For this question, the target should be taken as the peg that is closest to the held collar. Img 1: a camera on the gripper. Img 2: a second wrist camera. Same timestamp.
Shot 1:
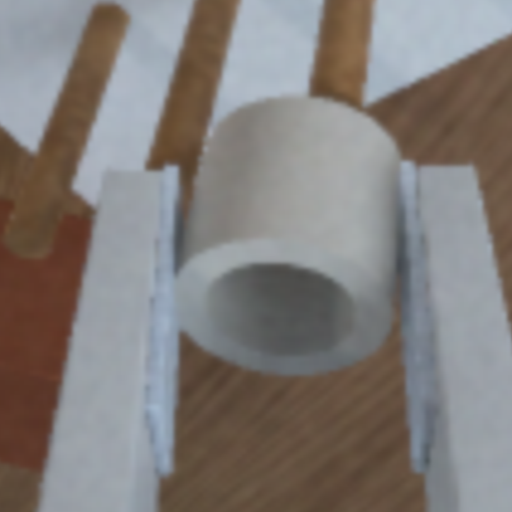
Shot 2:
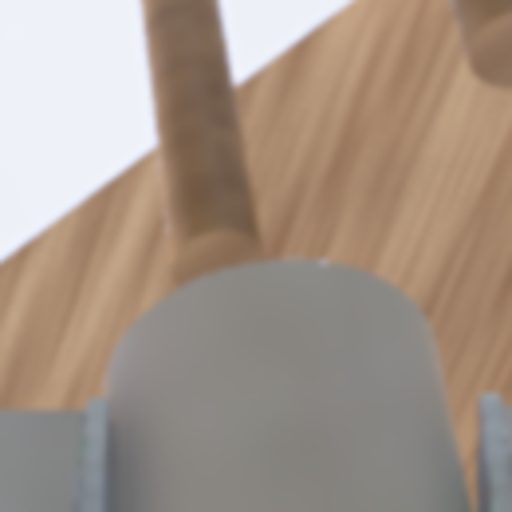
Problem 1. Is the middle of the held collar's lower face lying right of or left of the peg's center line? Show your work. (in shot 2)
Leading end at (270, 371), peg at (218, 265)
Gap along the axis ≈ 9.1 mm
Pushed straight on, it lands at (252, 261)
Its miss has a component of 34.2 px right
Scale that way ≈ 14.25 px/mm
Offset = 34.2 / 14.25 = 2.4 mm
Answer: right
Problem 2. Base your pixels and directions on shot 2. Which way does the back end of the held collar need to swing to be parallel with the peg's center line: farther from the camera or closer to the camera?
closer
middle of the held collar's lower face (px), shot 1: (302, 166)
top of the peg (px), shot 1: (333, 111)
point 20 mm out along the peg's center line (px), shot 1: (312, 242)
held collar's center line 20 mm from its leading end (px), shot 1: (282, 302)
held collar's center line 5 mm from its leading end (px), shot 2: (280, 441)
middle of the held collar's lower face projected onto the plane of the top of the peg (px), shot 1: (312, 109)
